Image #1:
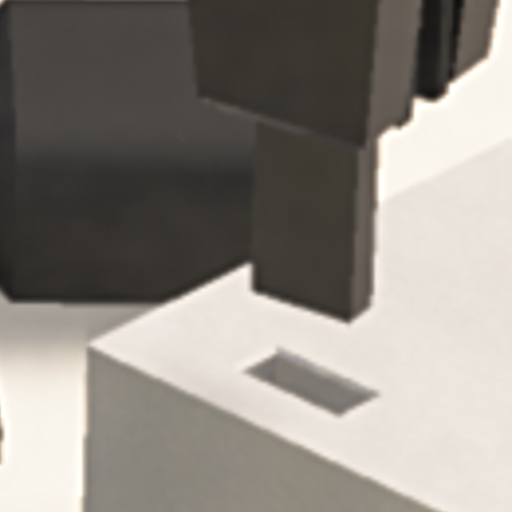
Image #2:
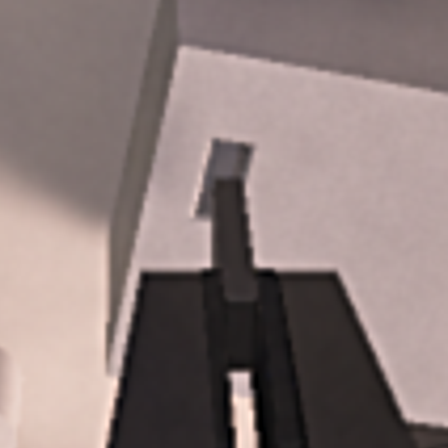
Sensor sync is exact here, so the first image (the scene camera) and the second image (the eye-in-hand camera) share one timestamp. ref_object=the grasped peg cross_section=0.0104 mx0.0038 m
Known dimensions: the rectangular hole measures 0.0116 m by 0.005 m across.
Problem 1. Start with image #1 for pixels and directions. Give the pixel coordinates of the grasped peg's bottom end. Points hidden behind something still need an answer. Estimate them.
(310, 303)
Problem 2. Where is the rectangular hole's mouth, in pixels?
(306, 380)
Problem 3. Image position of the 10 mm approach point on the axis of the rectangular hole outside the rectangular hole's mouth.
(310, 280)
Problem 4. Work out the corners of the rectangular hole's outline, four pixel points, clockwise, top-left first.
(238, 366), (275, 348), (374, 394), (337, 413)
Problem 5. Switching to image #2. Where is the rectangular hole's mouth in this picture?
(222, 181)
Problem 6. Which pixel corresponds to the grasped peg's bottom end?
(226, 211)
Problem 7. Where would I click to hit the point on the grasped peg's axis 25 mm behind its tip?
(238, 325)
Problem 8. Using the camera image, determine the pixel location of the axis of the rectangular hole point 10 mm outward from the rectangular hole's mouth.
(226, 221)
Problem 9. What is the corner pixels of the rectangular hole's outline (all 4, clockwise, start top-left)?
(213, 139), (251, 146), (231, 222), (194, 216)
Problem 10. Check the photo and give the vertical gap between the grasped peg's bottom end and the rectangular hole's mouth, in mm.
8 mm
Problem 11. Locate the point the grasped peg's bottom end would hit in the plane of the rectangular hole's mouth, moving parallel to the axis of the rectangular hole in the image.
(223, 181)
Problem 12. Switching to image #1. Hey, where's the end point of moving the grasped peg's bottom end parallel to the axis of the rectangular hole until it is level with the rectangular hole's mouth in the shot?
(307, 379)
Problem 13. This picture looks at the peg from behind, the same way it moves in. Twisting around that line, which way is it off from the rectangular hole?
Counterclockwise.
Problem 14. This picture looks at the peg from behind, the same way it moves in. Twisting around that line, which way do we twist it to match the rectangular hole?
Clockwise.
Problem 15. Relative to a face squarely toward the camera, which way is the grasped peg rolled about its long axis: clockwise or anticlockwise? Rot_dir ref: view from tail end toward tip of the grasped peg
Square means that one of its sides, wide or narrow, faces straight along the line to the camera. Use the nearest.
clockwise
